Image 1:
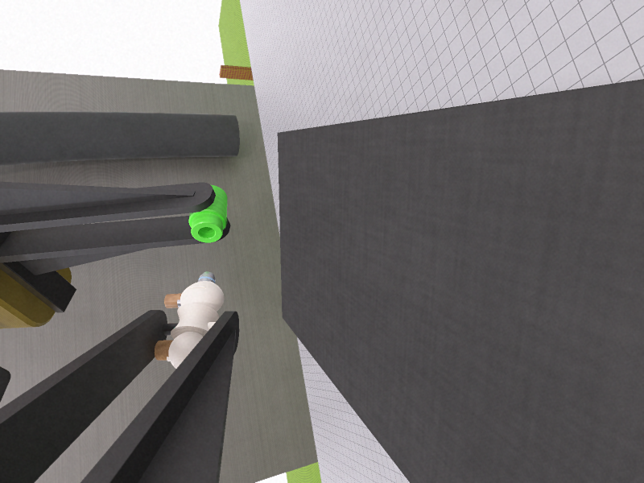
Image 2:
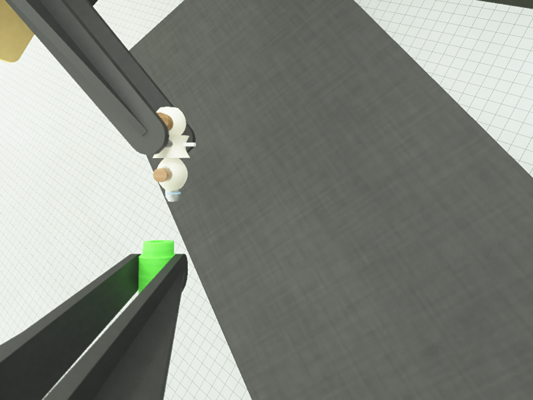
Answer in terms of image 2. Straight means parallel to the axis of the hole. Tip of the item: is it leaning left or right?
Right.
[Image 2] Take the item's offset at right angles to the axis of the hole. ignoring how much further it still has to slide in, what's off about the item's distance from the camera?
it's too close
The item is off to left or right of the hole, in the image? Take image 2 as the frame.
Right
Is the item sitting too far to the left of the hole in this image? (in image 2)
No
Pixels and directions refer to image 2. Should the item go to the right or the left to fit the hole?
It should go to the left.
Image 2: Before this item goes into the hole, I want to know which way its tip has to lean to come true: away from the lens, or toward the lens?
Toward the lens
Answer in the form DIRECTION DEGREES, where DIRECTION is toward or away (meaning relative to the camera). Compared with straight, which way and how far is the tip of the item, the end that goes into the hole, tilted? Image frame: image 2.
away 8
